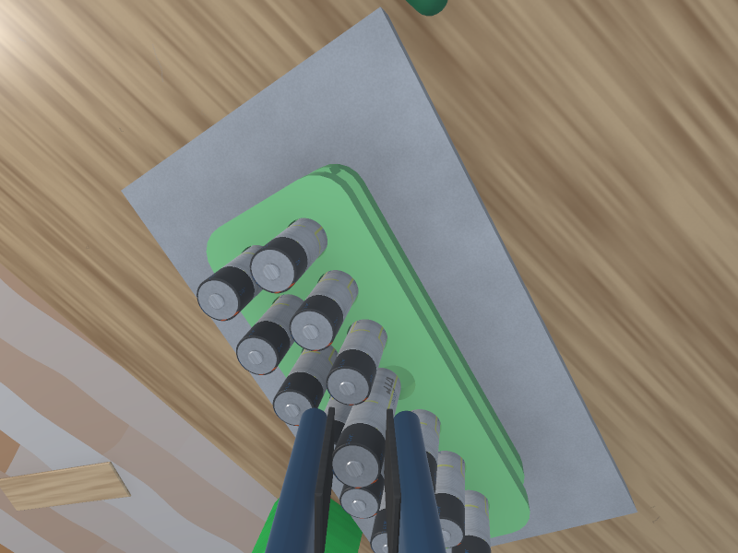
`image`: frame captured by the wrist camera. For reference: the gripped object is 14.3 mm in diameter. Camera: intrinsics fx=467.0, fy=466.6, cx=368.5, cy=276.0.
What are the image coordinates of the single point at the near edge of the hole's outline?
[399, 366]
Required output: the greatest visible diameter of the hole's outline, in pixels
41 px
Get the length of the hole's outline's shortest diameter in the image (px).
34 px
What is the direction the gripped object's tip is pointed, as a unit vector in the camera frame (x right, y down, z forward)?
[0.18, -0.23, 0.96]
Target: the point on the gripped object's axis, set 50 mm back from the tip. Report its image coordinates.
[355, 466]
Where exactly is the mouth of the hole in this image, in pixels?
[395, 383]
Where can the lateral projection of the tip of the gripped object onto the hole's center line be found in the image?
[394, 386]
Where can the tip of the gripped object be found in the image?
[382, 384]
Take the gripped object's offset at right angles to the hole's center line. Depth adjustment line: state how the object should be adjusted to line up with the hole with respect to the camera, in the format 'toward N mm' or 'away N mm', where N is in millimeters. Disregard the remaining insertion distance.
toward 0.9 mm
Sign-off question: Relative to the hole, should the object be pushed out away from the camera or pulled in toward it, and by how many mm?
In toward the camera, 0.9 mm
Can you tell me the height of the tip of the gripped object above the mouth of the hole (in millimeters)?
2.0 mm
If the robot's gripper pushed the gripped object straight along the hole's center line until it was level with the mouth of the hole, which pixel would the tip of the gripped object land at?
[383, 381]
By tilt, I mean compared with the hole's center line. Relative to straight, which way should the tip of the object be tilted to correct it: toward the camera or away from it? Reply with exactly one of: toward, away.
toward
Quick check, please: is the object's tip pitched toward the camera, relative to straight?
No
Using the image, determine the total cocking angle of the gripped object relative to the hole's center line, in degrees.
8 degrees
